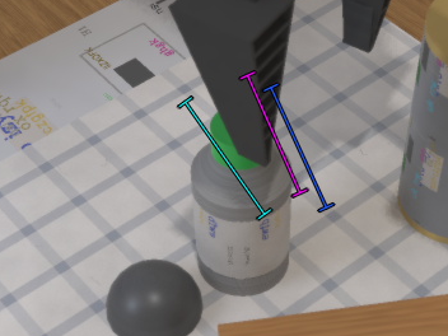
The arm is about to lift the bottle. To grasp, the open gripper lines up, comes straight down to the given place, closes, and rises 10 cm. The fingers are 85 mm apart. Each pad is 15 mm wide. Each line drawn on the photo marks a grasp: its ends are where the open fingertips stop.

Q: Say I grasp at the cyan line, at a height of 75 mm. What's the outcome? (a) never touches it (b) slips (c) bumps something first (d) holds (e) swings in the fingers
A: d
